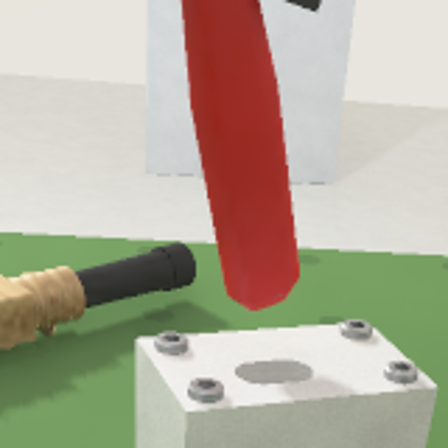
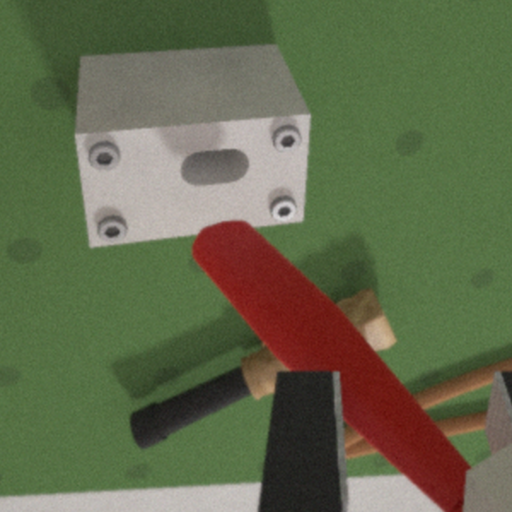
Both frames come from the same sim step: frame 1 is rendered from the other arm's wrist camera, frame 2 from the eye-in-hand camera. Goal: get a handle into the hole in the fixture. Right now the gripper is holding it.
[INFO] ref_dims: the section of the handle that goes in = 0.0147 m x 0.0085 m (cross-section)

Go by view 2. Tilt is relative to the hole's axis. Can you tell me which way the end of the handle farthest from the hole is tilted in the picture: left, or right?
Right
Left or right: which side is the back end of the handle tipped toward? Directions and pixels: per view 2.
Right
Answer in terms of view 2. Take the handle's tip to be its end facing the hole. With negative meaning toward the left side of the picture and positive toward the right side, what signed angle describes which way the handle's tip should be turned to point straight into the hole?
+19°
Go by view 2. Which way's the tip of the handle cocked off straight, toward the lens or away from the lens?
Away
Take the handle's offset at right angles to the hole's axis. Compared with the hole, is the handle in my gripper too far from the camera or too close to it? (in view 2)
It's too far from the camera.
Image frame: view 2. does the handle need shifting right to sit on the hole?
yes
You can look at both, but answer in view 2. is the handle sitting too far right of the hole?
no
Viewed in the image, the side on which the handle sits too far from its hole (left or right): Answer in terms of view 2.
Left
